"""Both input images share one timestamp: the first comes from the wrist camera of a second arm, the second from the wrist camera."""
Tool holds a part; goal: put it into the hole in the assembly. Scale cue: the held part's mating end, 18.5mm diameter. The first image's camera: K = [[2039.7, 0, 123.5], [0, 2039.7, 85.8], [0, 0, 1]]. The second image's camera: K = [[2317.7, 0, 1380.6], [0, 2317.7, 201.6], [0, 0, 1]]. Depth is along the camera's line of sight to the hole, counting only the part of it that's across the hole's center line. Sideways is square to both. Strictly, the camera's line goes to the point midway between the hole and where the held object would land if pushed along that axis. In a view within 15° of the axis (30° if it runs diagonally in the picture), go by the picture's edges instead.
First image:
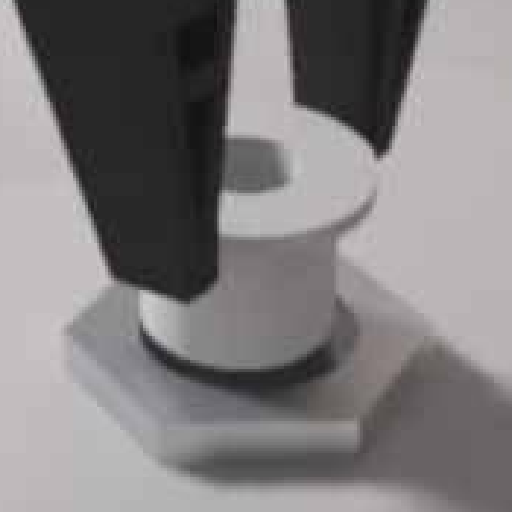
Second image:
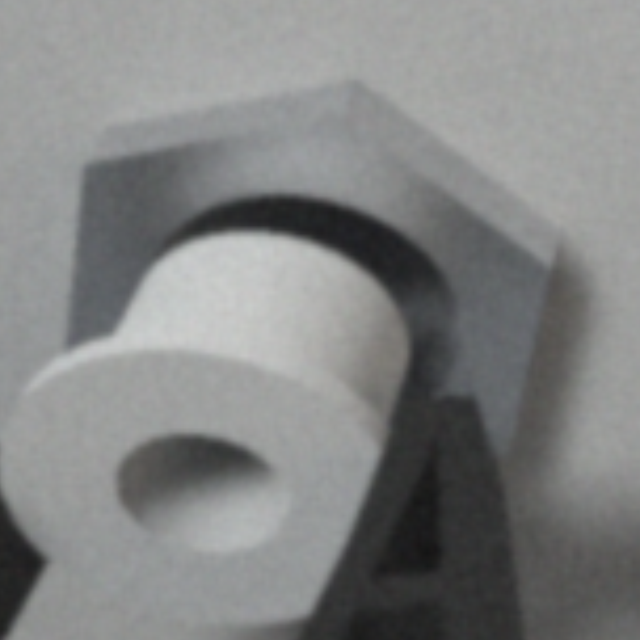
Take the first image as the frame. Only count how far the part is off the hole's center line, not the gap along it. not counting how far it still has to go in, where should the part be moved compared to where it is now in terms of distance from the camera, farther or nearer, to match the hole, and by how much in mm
farther, 1.2 mm
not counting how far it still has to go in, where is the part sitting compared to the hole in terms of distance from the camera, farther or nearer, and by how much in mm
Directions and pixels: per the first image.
nearer, 1.2 mm
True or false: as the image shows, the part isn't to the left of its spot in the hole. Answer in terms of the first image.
False
